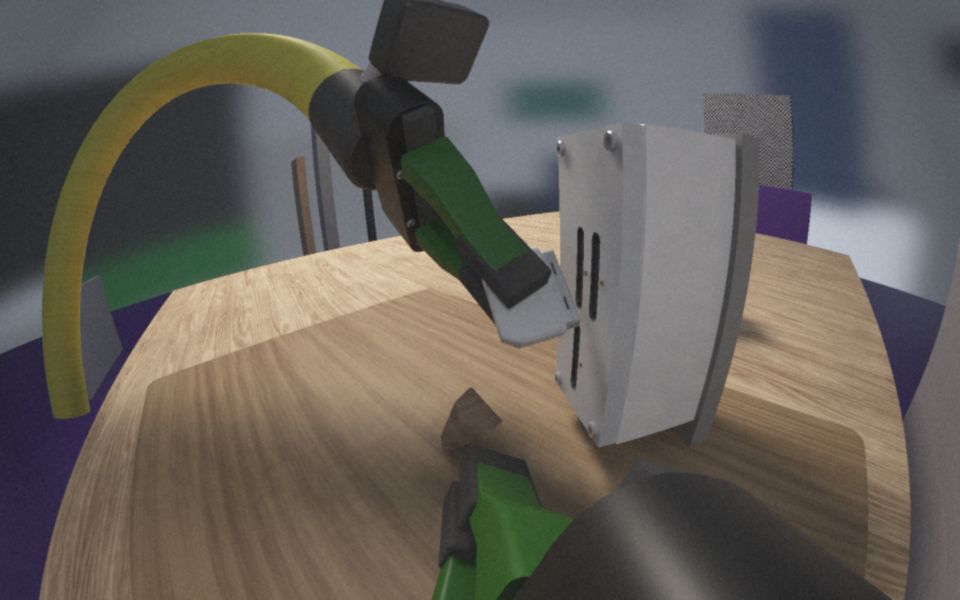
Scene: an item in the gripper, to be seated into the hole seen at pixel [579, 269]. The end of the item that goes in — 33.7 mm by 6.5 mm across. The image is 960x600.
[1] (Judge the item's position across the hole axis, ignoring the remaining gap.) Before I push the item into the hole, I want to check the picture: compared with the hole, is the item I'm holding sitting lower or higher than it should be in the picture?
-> lower
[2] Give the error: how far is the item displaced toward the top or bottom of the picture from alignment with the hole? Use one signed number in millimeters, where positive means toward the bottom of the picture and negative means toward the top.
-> +6.3 mm
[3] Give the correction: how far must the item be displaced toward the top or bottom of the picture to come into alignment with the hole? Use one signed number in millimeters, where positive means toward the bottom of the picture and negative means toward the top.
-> -6.3 mm
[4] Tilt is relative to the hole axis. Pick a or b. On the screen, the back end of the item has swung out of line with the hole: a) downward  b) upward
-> a
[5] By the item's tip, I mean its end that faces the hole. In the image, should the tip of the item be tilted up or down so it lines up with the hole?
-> down
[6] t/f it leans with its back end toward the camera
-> false
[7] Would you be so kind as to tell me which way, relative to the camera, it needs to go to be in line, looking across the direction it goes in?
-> Toward the camera
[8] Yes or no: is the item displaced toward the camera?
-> No
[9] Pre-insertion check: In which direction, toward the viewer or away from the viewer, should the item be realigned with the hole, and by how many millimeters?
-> Toward the viewer, 1.9 mm
